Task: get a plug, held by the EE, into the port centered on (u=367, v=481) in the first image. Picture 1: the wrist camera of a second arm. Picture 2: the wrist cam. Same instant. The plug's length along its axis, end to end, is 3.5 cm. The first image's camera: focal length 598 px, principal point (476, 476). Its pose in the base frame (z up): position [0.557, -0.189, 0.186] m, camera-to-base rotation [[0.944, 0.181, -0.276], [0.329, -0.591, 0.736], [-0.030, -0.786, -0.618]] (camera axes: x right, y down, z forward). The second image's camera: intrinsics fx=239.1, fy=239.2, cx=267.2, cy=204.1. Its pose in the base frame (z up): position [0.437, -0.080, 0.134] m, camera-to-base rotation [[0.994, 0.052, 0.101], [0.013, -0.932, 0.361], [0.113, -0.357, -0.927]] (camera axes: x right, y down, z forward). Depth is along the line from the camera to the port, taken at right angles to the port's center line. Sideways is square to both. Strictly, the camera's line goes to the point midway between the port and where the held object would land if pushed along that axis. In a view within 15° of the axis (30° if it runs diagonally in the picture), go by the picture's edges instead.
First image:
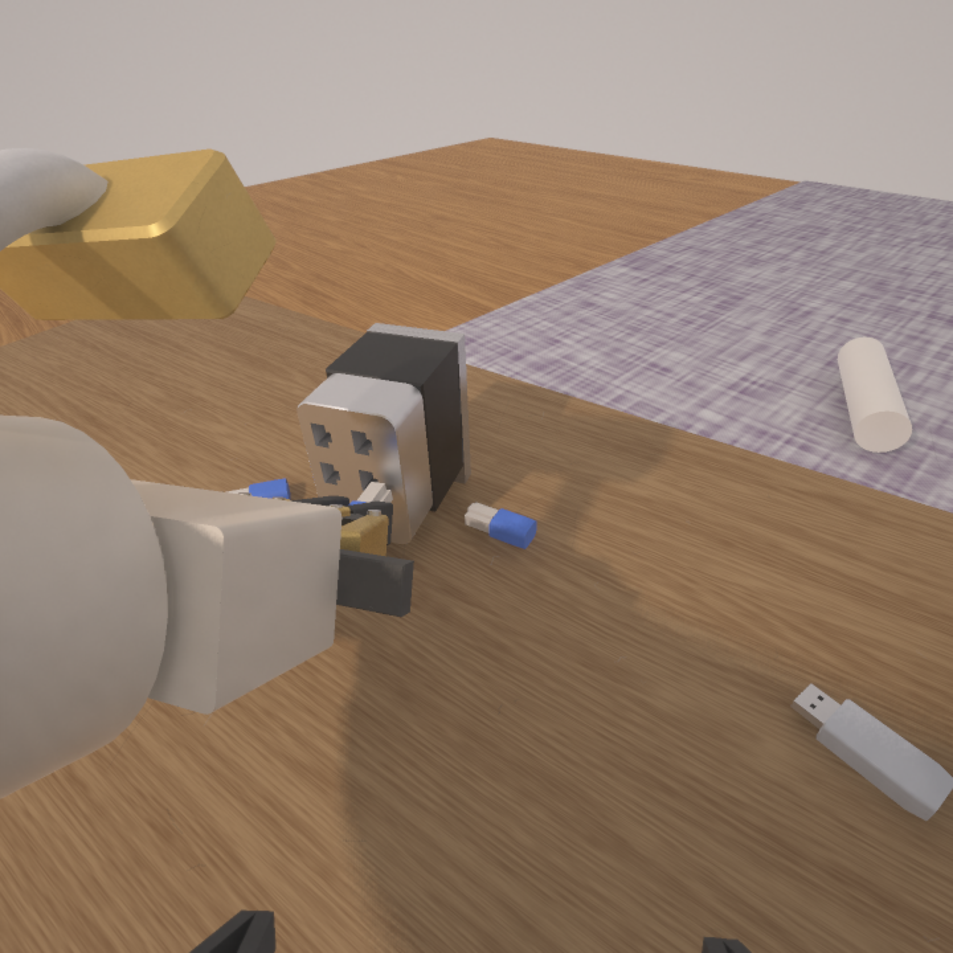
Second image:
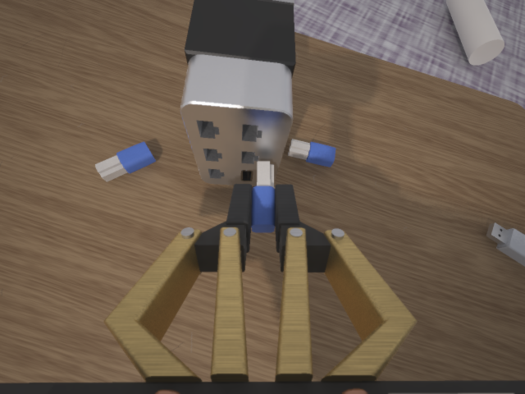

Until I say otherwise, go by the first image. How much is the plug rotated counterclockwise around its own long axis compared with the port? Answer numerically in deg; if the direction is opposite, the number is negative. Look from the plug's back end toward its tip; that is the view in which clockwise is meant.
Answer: 5

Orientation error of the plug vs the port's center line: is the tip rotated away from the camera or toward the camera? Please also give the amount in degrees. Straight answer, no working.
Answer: away, 1°

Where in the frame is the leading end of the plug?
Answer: (380, 492)

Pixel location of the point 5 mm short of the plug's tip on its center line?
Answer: (375, 499)

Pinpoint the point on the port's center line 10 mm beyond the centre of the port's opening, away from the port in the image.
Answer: (356, 495)

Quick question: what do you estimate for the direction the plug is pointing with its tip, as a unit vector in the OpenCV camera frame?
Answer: [0.32, -0.58, 0.75]

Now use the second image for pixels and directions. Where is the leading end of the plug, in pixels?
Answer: (263, 166)

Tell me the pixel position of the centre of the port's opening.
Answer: (248, 157)

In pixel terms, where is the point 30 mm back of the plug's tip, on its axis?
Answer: (263, 219)

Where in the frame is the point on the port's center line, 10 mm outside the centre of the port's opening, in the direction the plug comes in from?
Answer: (247, 174)

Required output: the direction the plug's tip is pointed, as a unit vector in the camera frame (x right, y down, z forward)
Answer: [0.00, -0.93, 0.38]

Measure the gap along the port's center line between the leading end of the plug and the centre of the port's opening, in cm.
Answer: 0.42 cm

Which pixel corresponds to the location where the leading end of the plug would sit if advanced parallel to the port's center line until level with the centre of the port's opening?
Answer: (263, 160)

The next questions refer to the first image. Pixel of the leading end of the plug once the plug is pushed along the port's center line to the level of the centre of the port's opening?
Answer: (385, 487)
